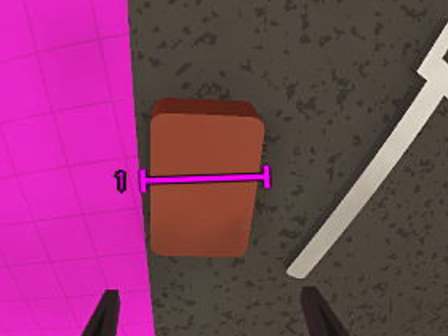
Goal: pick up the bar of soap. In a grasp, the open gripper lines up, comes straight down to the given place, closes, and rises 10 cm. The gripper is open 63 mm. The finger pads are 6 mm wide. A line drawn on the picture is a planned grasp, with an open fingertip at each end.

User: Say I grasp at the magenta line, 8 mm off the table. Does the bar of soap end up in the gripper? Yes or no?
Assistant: Yes
